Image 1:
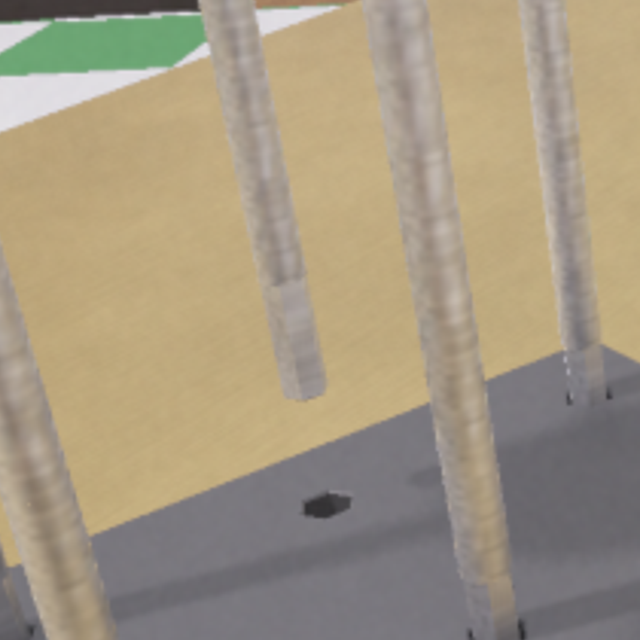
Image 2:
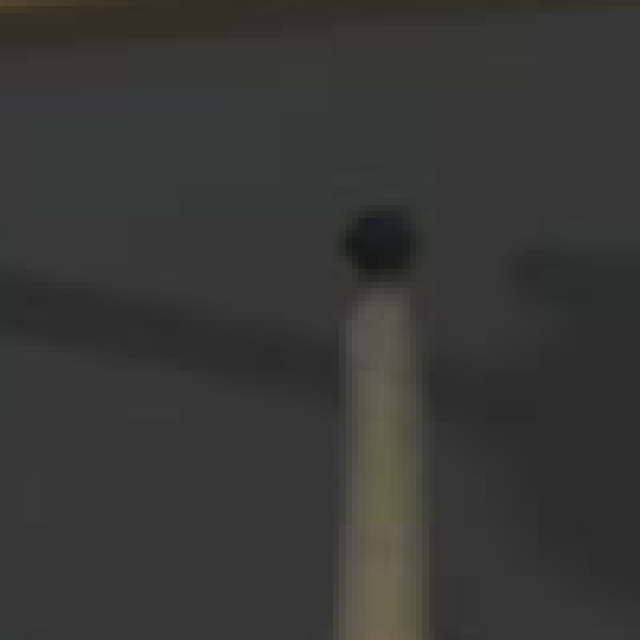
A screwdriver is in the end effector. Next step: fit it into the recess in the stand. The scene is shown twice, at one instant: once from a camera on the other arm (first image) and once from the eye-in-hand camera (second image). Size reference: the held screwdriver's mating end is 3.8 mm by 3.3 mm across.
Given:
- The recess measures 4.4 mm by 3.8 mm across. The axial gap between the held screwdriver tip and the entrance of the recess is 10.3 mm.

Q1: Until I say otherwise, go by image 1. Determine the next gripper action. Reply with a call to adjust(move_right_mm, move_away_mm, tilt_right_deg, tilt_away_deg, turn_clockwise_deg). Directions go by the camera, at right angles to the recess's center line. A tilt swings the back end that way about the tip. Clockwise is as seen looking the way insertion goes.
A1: adjust(-0.2, -0.1, 0, -1, -5)
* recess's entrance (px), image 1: (327, 504)
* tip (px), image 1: (306, 392)
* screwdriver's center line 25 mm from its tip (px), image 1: (243, 85)
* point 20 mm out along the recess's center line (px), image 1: (280, 282)
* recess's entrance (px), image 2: (382, 245)
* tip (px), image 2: (385, 322)
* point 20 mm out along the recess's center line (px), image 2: (377, 406)
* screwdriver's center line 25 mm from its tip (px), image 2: (383, 554)
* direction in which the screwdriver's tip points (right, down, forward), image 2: [0.03, -0.40, 0.92]
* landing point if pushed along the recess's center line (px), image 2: (387, 244)
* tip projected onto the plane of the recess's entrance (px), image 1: (329, 502)
